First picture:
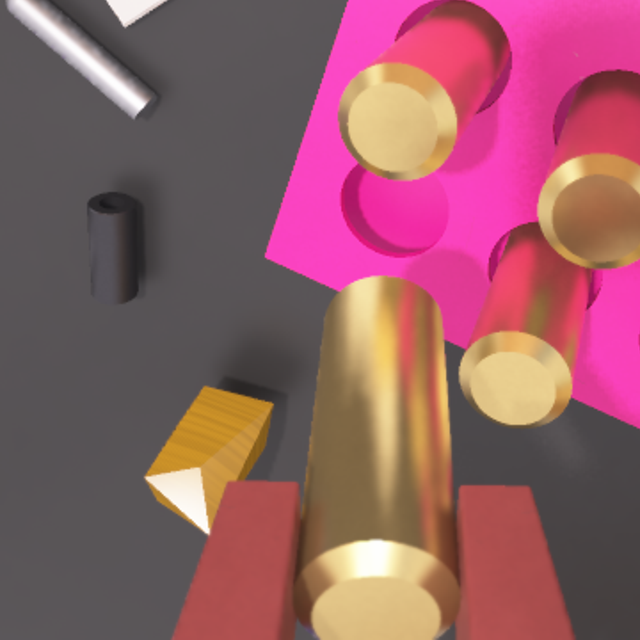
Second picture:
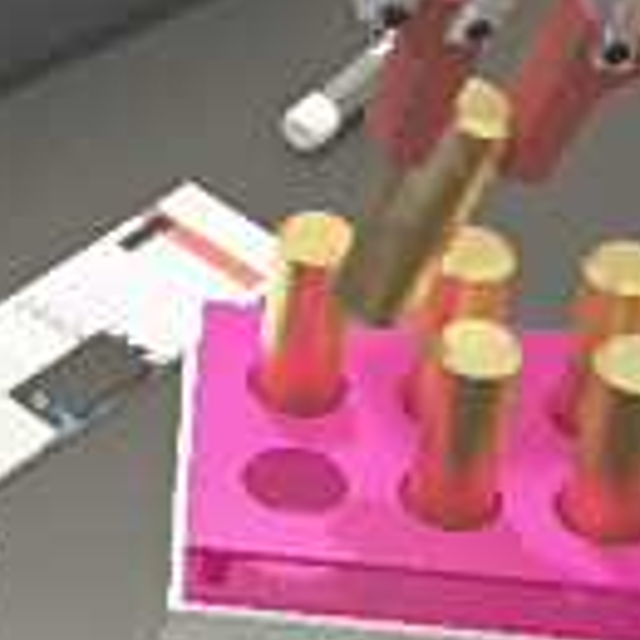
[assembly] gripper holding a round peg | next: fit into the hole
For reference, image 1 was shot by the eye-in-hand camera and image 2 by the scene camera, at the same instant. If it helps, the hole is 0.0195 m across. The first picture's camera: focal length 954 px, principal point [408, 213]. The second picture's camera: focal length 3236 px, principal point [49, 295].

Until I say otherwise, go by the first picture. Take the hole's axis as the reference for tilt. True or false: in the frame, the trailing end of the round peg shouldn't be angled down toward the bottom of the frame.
True
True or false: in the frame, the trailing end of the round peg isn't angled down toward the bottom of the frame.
False
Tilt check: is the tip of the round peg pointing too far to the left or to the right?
left
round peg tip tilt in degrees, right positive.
-14.7
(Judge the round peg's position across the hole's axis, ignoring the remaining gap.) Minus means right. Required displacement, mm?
8.9 mm
